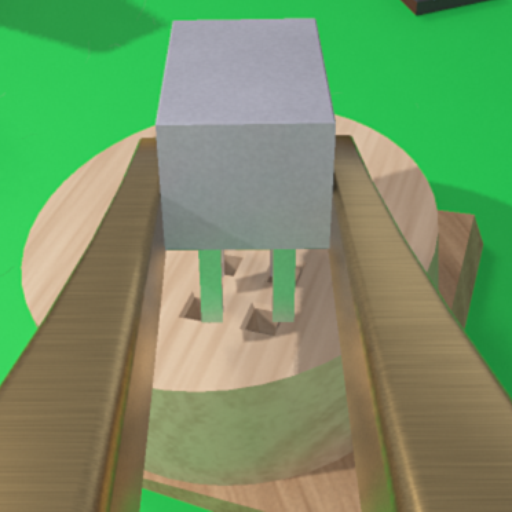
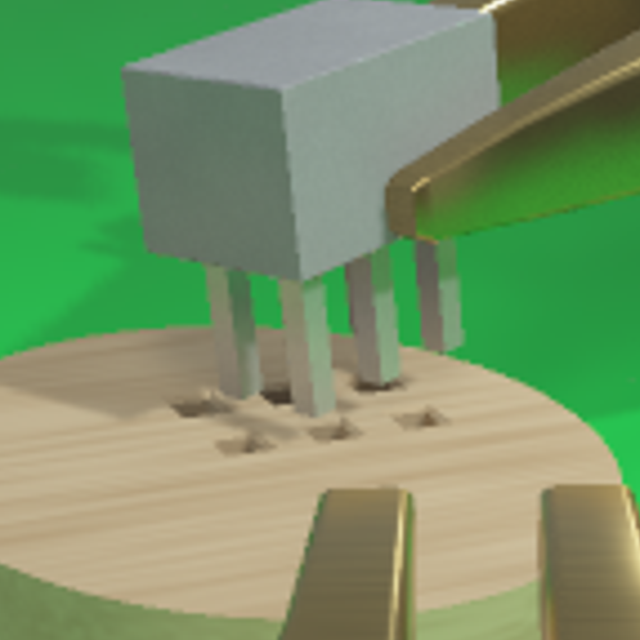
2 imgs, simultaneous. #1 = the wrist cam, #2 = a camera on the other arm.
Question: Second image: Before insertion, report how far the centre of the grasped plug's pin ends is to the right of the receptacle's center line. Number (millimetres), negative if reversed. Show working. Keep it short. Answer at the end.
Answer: Leading end at [343, 369], receptacle at [307, 410]
Gap along the axis ≈ 4.4 mm
Pushed straight in, it lands at [341, 402]
Its miss has a component of 33.3 px to the right
Scale that way ≈ 8.12 px/mm
Offset = 33.3 / 8.12 = 4.1 mm
Final answer: +4.1

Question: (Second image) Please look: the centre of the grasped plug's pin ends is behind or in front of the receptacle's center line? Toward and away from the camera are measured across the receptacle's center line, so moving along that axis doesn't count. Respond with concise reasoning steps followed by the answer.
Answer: The second image: leading end at [343, 369], receptacle at [307, 410]
The first image: leading end at [247, 270], receptacle at [254, 266]
Let g be the gap along the axis, d the offset away from the second image's camera, and s the offset to the right in the second image
s ≈ 4.1 mm
In the second image it looks 5.4 mm out along the axis: 0.92 g + 0.38 d = 5.4
In the first image it looks -0.5 mm out along the axis: 0.72 g - 0.57 d - 0.39 s = -0.5
Solving: g = 4.4 mm, d = 3.6 mm
Final answer: behind

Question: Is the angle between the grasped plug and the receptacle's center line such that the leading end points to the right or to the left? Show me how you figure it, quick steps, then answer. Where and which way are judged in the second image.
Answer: Leading end at [343, 369]
30 mm back along its center line: [319, 132]
If it were straight, that would be at [359, 133]
The difference has a component of 40.1 px to the left
At about 8.5 px/mm, that's 40.1 / 8.5 = 4.7 mm
Its tail end leans asin(4.7 / 30) = 9° that way, so its leading end points to the right
Final answer: right

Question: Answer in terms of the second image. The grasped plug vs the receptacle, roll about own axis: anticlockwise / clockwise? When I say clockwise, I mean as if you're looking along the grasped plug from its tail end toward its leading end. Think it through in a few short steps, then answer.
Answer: Across its leading end, its midline runs from [297, 359] to [391, 380]
Matched to the receptacle, that would run from [315, 352] to [373, 387]
So it's rolled about 21° anticlockwise
Final answer: anticlockwise

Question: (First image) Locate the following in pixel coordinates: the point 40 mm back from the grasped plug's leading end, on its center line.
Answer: [244, 72]

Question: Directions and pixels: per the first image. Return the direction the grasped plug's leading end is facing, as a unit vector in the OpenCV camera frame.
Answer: [0.02, 0.84, 0.54]

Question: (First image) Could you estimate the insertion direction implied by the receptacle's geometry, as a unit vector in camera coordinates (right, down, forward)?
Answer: [0.15, 0.78, 0.61]

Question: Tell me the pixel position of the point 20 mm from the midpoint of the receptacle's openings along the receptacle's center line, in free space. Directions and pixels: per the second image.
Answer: [316, 256]

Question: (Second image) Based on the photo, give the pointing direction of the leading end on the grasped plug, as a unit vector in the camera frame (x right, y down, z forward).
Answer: [0.08, 0.89, 0.44]

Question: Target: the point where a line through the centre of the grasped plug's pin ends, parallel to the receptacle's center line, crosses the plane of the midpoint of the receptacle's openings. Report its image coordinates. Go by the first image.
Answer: [250, 287]
